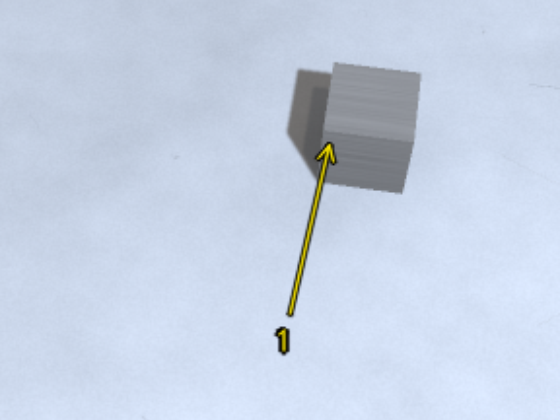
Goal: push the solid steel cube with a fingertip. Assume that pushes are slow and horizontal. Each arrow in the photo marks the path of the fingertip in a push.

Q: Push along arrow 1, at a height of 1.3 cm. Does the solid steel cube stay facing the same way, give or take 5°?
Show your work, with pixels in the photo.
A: The push goes from (290, 314) to (329, 145).
In the photo, it goes mostly up.
The center of mass is at (368, 128). Projected to the push's height, it's at (369, 124).
The push's line passes left of the center of mass.
Pushing up, left of the center of mass, turns it clockwise.
Answer: No.
